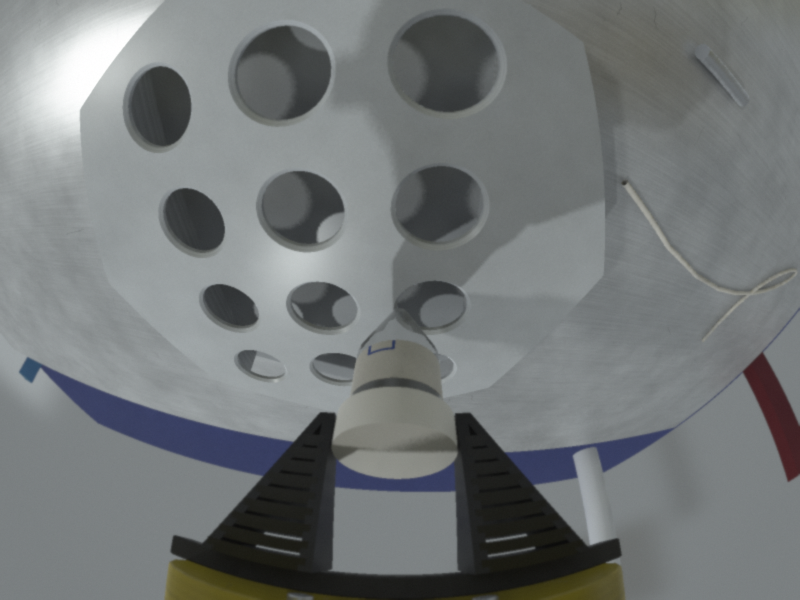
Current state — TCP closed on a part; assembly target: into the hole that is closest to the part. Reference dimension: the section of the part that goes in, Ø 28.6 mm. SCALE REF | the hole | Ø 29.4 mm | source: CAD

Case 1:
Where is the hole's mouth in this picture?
[432, 310]

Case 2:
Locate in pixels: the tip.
[399, 315]

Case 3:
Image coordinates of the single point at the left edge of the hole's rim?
[397, 311]

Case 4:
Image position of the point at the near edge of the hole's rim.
[432, 283]

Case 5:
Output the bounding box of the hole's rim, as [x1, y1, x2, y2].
[397, 283, 467, 332]

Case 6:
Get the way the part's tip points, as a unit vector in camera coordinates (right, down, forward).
[0.02, -0.57, 0.82]

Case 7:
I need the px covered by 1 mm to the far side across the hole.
1.7

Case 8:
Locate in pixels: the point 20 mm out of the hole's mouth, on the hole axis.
[436, 348]

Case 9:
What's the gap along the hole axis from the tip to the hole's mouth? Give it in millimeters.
2.0 mm

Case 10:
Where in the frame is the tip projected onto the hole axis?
[432, 313]

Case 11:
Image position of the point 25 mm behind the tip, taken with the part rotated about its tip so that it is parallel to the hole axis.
[399, 365]

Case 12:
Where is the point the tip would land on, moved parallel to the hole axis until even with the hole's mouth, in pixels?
[399, 311]

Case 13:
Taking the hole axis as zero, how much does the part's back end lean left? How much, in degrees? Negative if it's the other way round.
1

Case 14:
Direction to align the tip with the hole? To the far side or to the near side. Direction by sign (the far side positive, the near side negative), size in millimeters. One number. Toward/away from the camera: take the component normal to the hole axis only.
0.0

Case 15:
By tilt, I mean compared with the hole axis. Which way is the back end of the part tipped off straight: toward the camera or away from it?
The back end is tipped toward the camera.

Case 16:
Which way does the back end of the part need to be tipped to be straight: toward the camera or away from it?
The back end needs to be tipped away from the camera.

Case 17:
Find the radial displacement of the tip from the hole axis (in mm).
13.7
